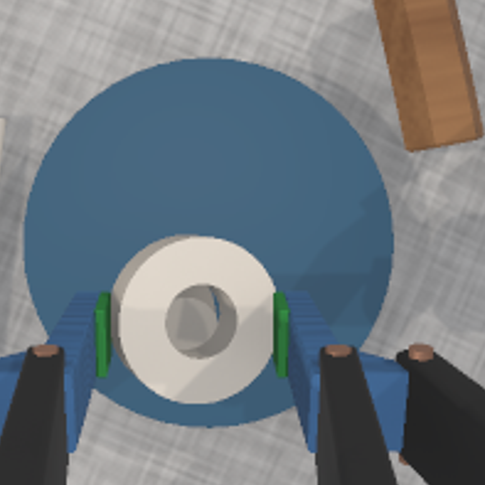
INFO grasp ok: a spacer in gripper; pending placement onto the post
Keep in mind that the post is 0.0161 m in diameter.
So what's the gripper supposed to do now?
Tilt the spacer's back end 17° left, pivoting on its leading end. Shift the spacer 0.6 cm toward the bottom of the picture. Then guide it straight on.
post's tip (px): (186, 329)
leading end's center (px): (185, 314)
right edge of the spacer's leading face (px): (260, 311)
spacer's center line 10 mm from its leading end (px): (198, 320)
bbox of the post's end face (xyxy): [154, 297, 218, 360]
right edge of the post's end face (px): (218, 329)
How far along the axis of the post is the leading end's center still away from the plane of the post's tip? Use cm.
Hard to tell from nearly end-on: about 0.6 to 2.9 cm. A side view would settle it.
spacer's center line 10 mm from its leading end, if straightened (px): (185, 320)
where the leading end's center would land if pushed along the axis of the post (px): (186, 305)
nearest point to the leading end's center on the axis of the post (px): (186, 339)
